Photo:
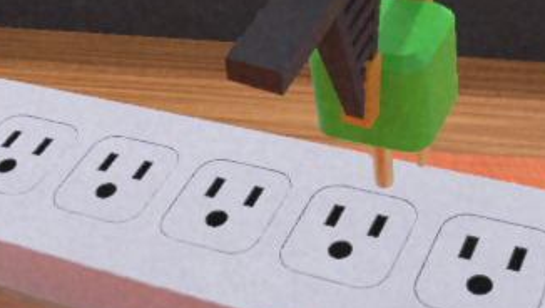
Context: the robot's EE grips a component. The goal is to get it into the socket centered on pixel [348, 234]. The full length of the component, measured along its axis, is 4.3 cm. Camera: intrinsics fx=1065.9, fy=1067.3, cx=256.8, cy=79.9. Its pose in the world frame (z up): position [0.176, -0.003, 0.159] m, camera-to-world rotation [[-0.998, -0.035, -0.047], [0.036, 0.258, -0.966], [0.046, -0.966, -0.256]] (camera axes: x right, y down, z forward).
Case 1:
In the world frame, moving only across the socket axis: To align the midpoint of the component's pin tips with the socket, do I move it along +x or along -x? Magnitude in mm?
13.5 mm +x
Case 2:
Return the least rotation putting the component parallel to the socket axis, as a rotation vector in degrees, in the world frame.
[-3, 2, 0]
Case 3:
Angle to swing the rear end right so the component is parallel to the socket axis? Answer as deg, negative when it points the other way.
-2
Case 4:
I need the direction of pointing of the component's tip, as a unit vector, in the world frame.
[-0.20, -0.34, -0.92]
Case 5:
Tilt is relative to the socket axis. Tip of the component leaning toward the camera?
Yes
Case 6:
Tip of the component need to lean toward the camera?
No
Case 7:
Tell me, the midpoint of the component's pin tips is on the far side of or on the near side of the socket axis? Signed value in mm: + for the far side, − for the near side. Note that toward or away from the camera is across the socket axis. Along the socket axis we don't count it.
-5.4
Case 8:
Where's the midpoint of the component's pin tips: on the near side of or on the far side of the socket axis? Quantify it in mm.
5.4 mm to the near side
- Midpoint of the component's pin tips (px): (393, 168)
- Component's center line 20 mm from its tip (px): (387, 104)
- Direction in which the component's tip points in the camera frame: [0.14, 0.81, 0.58]
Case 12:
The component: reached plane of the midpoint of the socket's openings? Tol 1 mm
No
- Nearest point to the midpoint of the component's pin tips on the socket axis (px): (336, 161)
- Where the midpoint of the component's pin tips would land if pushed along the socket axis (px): (402, 241)
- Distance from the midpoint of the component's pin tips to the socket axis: 14.9 mm
